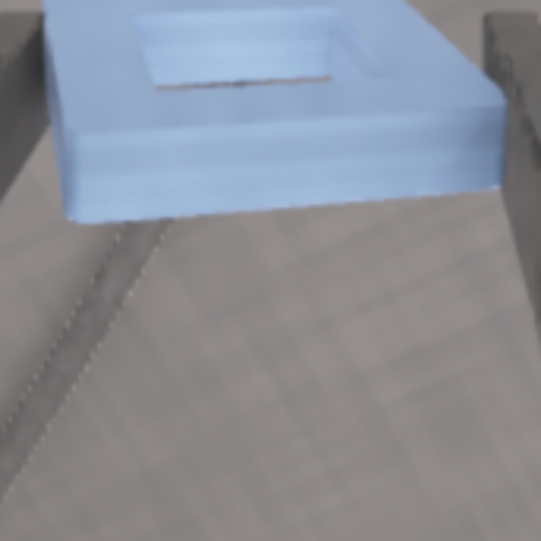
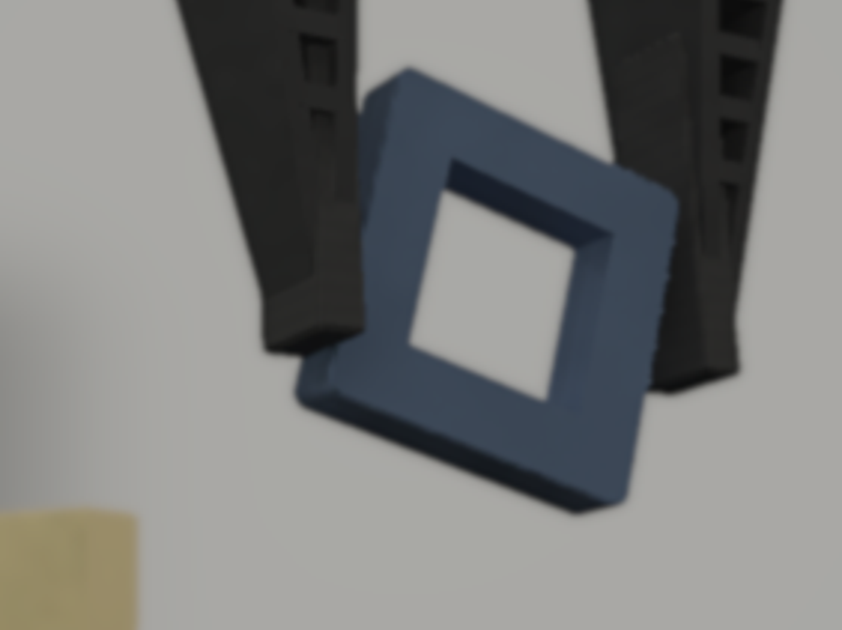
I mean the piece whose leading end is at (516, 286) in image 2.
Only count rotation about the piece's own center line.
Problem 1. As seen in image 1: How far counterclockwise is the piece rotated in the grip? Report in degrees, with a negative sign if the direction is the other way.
16
